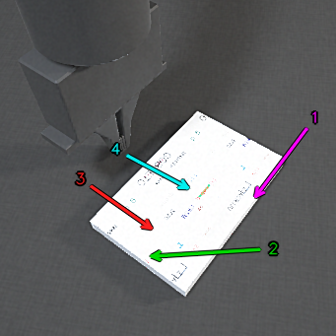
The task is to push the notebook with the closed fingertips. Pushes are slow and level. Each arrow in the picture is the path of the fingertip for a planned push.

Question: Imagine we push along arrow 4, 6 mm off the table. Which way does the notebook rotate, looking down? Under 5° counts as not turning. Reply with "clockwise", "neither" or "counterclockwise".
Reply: neither
